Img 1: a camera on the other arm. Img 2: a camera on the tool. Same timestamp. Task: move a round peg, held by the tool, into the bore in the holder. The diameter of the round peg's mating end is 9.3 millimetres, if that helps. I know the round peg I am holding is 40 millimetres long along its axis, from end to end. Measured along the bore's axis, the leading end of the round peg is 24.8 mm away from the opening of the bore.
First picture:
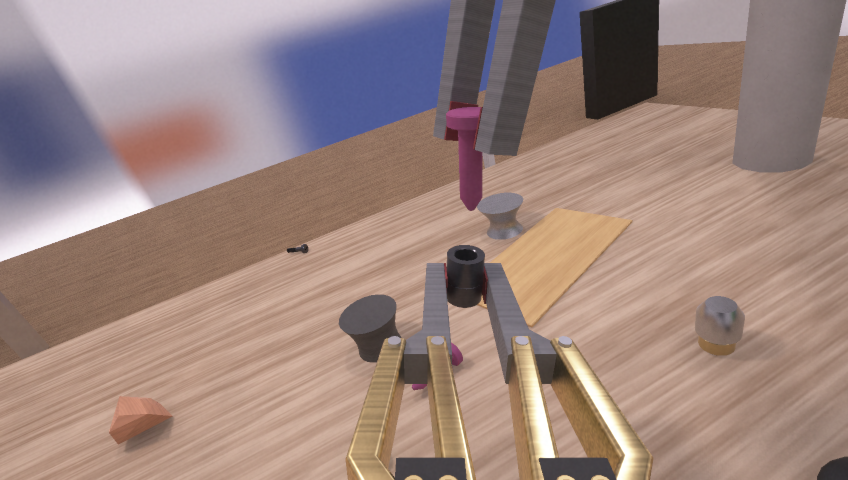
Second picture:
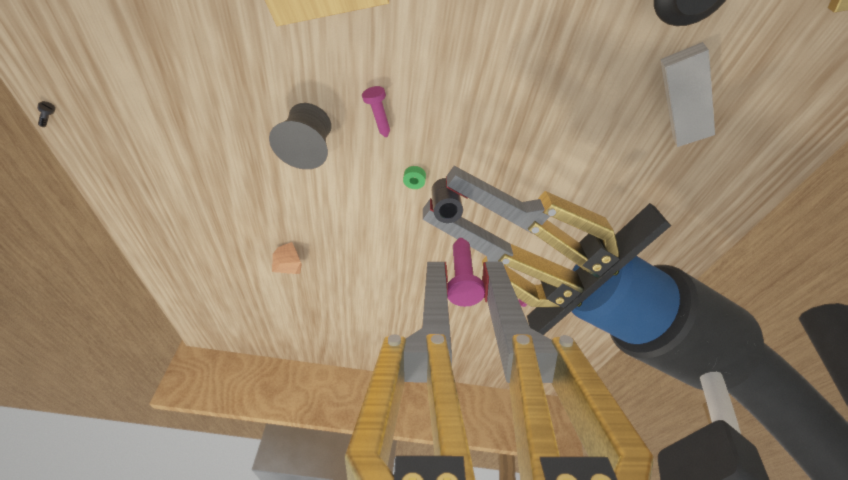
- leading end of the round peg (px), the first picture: [471, 209]
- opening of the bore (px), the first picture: [465, 254]
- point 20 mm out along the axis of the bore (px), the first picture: [468, 214]
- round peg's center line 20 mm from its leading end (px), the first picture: [470, 163]
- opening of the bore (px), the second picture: [448, 211]
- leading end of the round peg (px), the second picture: [460, 239]
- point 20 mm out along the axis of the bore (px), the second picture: [451, 231]
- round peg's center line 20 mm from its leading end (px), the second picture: [463, 264]
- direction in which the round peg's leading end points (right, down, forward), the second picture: [0.01, -0.65, 0.76]
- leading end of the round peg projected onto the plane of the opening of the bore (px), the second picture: [455, 213]
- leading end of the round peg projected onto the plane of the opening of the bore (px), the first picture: [468, 259]
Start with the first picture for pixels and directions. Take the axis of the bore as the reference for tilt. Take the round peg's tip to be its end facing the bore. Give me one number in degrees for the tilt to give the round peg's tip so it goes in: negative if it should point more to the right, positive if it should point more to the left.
+4°
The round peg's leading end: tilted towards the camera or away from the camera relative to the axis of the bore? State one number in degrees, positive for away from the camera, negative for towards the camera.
-1
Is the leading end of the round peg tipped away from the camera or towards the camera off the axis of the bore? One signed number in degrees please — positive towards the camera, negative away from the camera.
1
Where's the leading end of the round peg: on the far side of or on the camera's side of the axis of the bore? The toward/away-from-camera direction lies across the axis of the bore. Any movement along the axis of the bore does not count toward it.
camera's side
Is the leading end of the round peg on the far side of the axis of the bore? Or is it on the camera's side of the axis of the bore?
camera's side
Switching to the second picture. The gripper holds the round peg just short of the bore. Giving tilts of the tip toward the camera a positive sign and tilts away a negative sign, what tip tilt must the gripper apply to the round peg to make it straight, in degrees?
-2°
